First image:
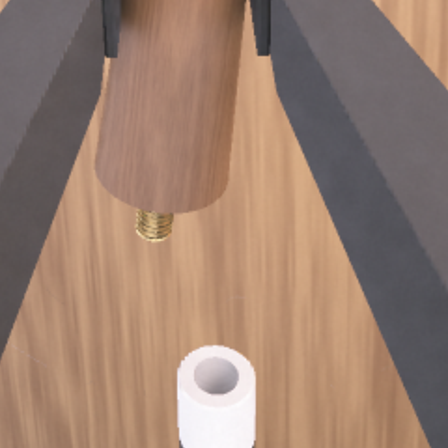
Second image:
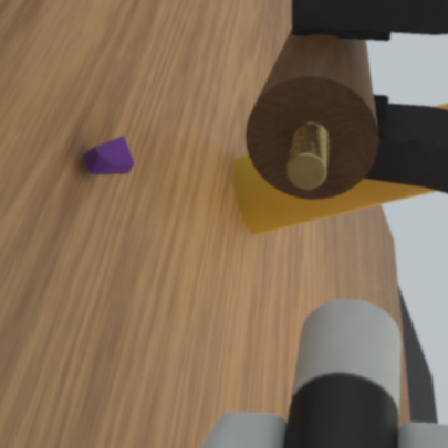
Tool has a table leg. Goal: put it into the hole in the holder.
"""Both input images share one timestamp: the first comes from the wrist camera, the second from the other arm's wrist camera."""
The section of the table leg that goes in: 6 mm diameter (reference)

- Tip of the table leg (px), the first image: (153, 230)
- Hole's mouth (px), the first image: (216, 375)
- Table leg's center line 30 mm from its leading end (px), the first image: (173, 70)
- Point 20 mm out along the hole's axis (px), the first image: (215, 282)
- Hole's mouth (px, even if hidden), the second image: (350, 336)
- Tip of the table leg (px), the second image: (306, 171)
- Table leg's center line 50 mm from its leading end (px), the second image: (324, 62)
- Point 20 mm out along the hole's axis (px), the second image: (359, 241)
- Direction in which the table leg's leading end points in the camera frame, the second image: [-0.07, 0.31, -0.95]
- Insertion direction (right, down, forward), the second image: [-0.10, 0.43, -0.90]
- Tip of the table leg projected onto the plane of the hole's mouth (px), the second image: (287, 271)
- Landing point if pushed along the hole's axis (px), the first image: (158, 334)
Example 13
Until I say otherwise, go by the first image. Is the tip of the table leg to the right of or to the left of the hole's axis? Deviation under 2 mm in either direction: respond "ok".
Left
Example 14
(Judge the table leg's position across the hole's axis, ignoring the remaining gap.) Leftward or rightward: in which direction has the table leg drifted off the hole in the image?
Leftward
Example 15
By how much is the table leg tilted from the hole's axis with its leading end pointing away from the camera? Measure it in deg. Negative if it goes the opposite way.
-2
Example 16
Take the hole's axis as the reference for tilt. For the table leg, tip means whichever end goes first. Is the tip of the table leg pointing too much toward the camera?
Yes
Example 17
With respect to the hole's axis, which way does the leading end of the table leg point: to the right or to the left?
Left
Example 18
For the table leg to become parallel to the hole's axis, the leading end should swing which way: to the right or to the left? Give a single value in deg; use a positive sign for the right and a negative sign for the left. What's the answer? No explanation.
8
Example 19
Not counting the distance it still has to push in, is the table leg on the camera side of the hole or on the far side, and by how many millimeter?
On the far side, 8.3 mm.
